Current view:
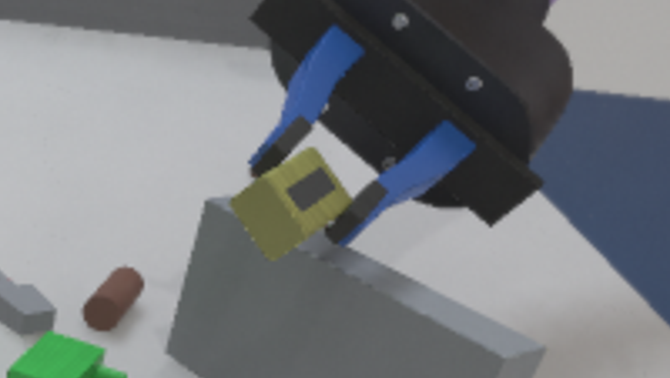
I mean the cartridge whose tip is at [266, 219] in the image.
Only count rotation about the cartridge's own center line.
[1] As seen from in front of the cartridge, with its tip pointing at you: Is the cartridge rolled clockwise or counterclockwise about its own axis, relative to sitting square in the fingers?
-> clockwise
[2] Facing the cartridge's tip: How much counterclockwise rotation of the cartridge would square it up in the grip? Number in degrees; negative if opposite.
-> 10.1
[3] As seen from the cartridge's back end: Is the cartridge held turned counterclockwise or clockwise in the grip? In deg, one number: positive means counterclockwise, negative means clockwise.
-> 10.1
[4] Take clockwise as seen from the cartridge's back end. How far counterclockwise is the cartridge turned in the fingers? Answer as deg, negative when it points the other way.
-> 10.1
